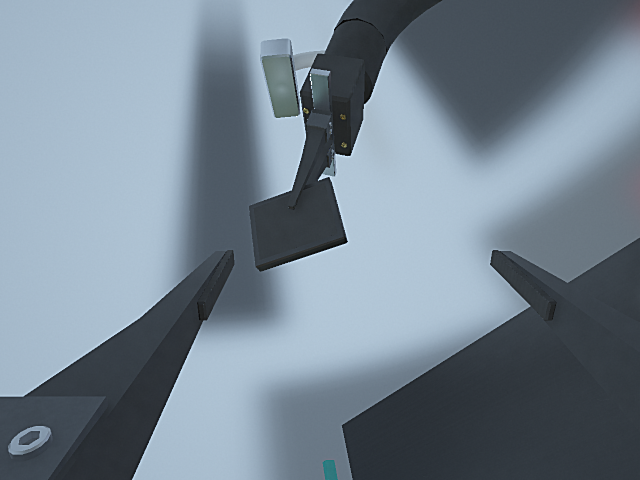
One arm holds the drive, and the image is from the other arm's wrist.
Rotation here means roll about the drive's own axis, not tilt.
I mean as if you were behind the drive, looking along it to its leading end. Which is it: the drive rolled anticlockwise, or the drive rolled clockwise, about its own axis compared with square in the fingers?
Clockwise
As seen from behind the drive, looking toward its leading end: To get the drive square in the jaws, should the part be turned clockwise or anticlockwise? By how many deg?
13 deg anticlockwise
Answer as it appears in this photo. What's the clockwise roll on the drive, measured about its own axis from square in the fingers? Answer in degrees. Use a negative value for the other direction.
-13
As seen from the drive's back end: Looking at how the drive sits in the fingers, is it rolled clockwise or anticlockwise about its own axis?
Clockwise
